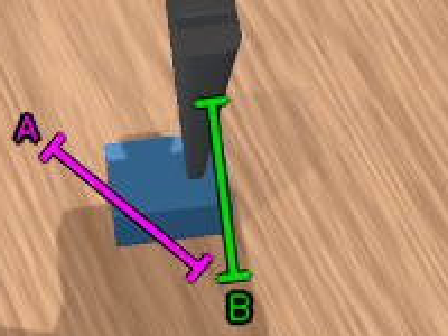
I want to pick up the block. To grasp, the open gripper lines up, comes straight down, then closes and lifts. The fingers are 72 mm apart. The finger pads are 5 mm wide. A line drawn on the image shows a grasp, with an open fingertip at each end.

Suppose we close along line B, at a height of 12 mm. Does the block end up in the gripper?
Yes.
